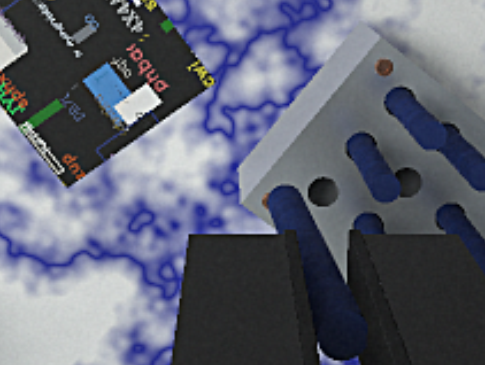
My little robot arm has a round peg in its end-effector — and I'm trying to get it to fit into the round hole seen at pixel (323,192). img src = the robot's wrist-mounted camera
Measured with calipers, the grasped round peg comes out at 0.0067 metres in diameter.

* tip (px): [284, 201]
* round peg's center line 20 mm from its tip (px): [304, 247]
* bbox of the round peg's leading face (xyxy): [267, 184, 302, 218]
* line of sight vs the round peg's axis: 23°
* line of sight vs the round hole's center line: 23°
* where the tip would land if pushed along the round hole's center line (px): [267, 123]
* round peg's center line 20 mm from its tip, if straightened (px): [296, 251]
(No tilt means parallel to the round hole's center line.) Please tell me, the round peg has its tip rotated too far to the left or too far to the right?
Too far to the left.
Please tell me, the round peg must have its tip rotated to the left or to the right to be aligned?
To the right.
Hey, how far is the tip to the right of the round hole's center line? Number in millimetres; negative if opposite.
-8.5
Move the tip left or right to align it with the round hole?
right
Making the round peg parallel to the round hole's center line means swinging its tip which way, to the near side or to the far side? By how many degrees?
1° to the near side
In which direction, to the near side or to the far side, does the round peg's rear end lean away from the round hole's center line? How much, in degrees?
1° to the near side
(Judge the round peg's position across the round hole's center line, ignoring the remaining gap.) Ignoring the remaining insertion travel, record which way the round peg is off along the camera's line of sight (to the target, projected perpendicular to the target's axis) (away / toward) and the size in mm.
Toward, 22.0 mm
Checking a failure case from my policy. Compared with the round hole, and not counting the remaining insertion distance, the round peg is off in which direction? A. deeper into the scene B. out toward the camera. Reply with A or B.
B
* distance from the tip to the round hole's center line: 23.6 mm
